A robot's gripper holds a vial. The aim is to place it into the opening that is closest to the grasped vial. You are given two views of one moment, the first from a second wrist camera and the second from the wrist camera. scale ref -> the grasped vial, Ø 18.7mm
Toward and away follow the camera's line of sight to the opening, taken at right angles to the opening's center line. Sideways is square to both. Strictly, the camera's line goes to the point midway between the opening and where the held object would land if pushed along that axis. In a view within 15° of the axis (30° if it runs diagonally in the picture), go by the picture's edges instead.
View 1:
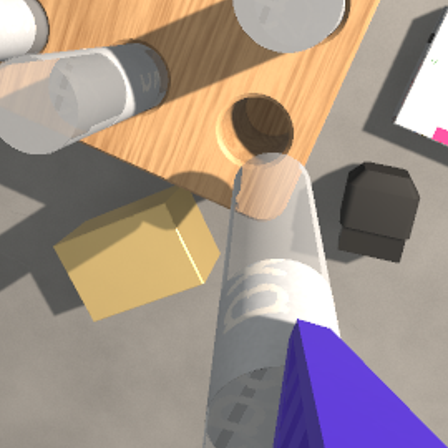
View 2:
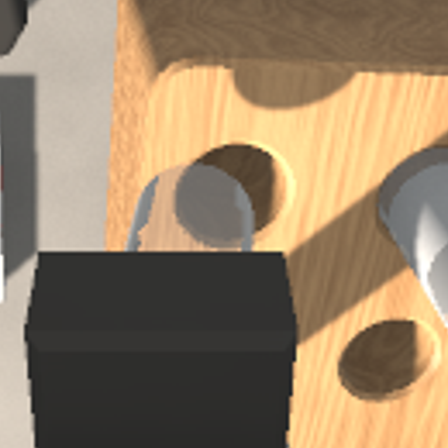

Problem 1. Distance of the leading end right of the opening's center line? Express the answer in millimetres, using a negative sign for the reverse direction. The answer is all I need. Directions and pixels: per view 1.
11.1

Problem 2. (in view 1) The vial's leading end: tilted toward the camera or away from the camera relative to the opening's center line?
toward

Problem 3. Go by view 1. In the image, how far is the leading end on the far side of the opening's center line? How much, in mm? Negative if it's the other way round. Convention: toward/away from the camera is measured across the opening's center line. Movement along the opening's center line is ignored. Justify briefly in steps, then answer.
View 1: leading end at (272, 186), opening at (254, 132)
View 2: leading end at (194, 217), opening at (234, 196)
Let g be the gap along the axis, d the offset away from view 1's camera, and s the offset to the right in view 1
s ≈ 11.1 mm
In view 1 it looks 7.4 mm out along the axis: 0.28 g + 0.95 d - 0.14 s = 7.4
In view 2 it looks 0.7 mm out along the axis: 0.5 g - 0.73 d - 0.47 s = 0.7
Solving: g = 17.9 mm, d = 4.2 mm
=> 4.2

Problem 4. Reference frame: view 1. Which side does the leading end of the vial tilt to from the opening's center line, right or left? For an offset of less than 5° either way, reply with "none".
left
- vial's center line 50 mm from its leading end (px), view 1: (277, 346)
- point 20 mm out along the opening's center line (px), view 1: (239, 150)
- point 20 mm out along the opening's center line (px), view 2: (256, 255)
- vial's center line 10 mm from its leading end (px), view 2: (190, 243)
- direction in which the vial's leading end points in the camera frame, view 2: [0.07, -0.50, 0.86]
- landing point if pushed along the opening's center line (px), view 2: (178, 167)
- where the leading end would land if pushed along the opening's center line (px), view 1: (281, 165)
